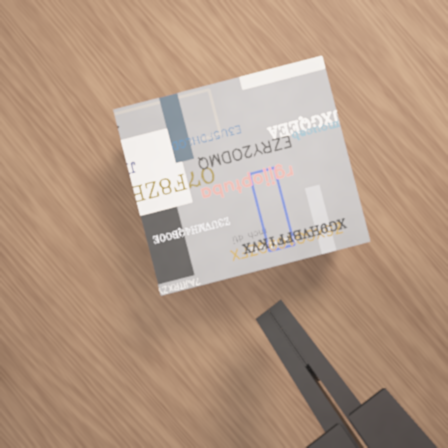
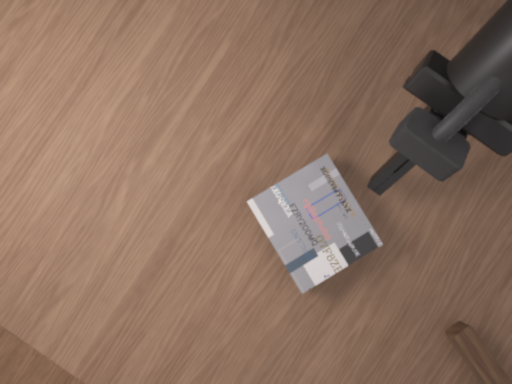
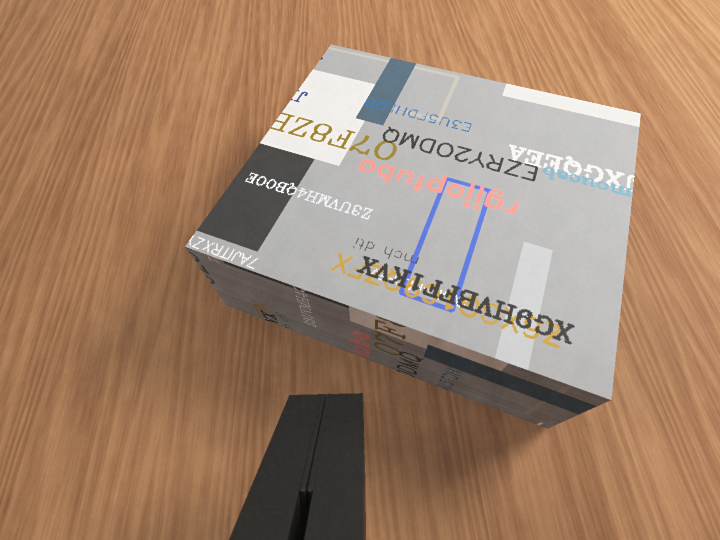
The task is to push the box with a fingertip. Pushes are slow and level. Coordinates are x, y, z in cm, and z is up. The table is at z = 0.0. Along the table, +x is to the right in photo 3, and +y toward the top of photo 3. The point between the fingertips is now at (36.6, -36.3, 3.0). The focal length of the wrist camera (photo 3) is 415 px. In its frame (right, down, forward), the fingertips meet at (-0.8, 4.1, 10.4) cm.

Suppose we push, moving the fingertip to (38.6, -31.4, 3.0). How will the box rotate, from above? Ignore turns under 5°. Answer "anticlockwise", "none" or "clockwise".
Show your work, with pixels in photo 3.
The push goes from (327, 434) to (397, 263).
In photo 3, it goes mostly up.
The center of mass is at (426, 212). Projected to the push's height, it's at (429, 194).
The push's line passes through the center of mass.
Pushing up, through the center of mass, slides it with almost no turn.
Answer: none
